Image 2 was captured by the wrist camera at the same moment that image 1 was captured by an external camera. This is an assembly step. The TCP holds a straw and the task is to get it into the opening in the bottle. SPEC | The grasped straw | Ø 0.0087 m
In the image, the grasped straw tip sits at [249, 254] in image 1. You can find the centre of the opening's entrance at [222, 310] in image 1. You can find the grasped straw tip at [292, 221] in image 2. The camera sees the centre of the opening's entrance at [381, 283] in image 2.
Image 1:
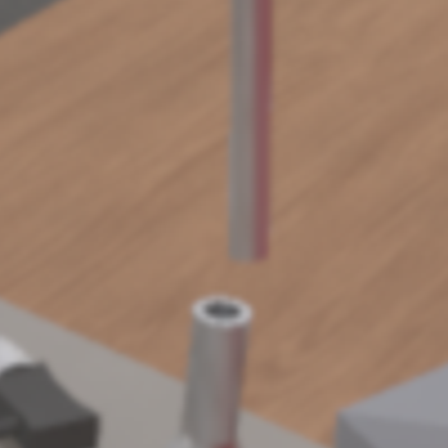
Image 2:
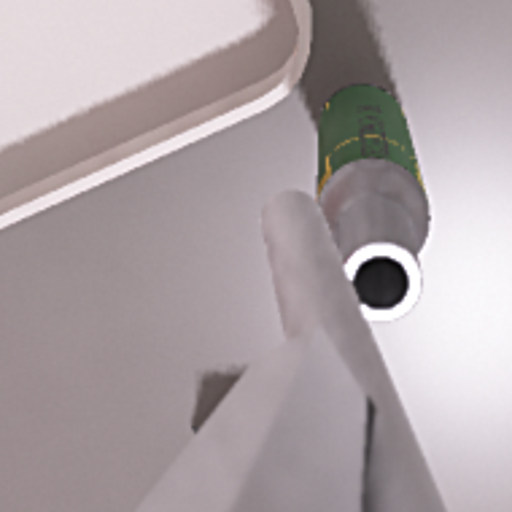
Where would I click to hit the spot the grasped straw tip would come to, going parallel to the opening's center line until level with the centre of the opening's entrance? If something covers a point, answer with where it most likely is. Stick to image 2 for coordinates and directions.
[295, 182]
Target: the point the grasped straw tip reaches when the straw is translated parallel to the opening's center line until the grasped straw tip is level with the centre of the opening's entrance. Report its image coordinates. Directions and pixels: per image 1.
[237, 354]
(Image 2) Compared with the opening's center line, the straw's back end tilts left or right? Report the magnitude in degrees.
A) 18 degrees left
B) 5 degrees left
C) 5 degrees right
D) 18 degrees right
C
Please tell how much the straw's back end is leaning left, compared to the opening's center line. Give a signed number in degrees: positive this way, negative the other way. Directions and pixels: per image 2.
-5
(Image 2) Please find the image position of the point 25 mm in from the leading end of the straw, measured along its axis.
[305, 264]
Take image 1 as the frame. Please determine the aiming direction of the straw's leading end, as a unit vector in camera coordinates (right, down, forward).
[0.02, 0.82, 0.57]
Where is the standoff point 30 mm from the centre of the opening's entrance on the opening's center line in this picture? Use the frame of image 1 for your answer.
[236, 187]
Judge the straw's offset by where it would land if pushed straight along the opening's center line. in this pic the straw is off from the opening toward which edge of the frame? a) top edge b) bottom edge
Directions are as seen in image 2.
a
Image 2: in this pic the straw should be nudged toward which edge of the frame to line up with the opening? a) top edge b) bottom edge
b
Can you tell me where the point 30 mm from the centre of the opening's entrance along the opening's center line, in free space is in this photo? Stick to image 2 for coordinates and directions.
[388, 344]
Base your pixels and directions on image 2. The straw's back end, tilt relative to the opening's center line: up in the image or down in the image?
Up
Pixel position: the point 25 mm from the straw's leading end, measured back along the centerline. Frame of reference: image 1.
[250, 143]
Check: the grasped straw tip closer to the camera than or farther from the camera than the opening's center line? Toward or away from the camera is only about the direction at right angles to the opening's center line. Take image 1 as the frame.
Closer
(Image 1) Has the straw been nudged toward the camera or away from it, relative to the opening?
Toward it
